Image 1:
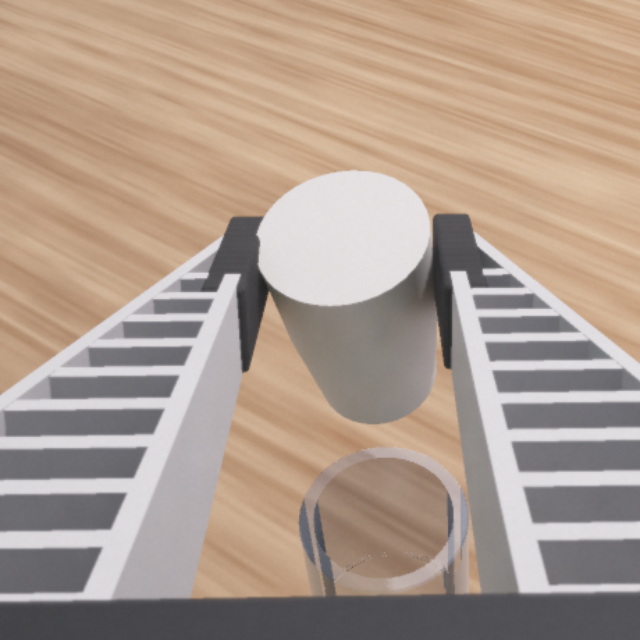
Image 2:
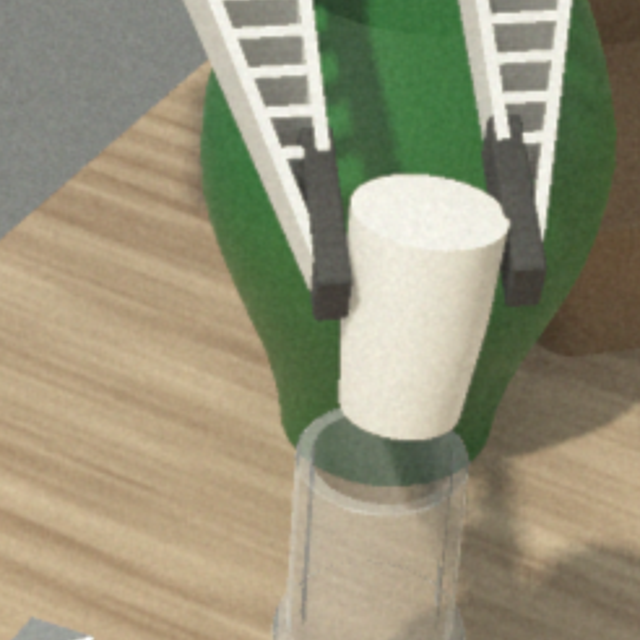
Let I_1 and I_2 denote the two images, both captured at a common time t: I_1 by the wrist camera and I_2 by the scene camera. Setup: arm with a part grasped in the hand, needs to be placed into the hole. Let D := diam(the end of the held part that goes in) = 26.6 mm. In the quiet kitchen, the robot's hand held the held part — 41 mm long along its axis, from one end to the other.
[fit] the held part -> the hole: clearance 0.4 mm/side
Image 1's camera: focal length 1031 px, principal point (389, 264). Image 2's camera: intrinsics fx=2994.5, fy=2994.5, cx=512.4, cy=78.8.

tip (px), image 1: (378, 373)
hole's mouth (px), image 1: (383, 514)
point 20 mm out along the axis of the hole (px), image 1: (377, 452)
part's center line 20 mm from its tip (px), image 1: (361, 311)
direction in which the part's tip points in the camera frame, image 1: [0.13, 0.63, 0.77]
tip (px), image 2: (399, 407)
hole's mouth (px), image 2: (382, 456)
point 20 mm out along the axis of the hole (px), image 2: (389, 374)
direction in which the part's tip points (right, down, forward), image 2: [-0.15, 0.90, 0.41]
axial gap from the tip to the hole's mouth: 24 mm
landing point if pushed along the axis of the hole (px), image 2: (391, 508)
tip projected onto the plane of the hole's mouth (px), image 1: (384, 452)
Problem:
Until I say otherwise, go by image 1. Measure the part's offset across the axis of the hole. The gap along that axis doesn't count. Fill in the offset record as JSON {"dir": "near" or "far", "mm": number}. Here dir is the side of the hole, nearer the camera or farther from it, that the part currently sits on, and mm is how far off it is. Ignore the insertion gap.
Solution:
{"dir": "far", "mm": 15}
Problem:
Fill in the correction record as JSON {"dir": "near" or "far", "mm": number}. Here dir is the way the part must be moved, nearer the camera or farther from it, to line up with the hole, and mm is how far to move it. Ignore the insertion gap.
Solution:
{"dir": "near", "mm": 15}
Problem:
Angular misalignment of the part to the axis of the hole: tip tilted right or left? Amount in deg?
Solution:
6° right
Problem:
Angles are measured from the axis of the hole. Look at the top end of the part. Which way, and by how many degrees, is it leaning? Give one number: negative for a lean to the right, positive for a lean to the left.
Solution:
+6°
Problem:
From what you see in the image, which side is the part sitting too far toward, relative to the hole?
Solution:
The right
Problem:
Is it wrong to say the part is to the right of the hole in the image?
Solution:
No
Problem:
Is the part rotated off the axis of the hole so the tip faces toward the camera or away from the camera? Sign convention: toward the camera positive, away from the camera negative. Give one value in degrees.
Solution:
-7
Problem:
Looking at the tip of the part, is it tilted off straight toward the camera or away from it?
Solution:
Away
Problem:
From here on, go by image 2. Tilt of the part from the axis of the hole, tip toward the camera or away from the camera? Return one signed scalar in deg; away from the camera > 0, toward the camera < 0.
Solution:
-8
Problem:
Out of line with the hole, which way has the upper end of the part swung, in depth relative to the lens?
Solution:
Away from the lens
